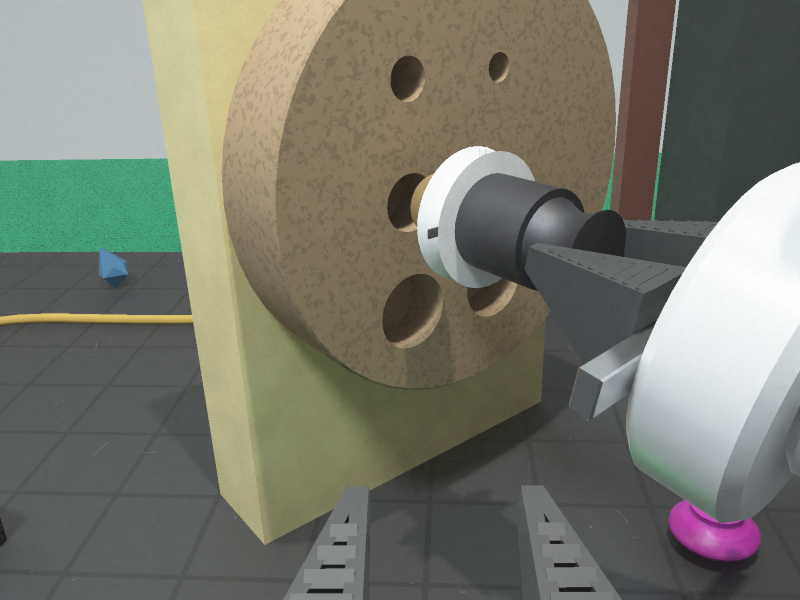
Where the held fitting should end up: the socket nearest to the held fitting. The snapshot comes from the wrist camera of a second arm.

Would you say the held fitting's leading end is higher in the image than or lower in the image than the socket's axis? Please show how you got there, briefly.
Leading end at [433, 203], socket at [411, 202]
Gap along the axis ≈ 11.4 mm
Pushed straight in, it lands at [412, 196]
Its miss has a component of 6.5 px toward the top of the picture
Scale that way ≈ 2.82 px/mm
Offset = 6.5 / 2.82 = 2.3 mm
Final answer: Higher

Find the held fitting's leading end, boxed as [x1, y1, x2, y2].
[410, 174, 454, 231]

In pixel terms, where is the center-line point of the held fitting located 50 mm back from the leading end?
[543, 238]

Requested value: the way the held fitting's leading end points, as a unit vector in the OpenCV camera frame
[-0.62, -0.30, 0.73]

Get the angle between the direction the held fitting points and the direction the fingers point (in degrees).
11°
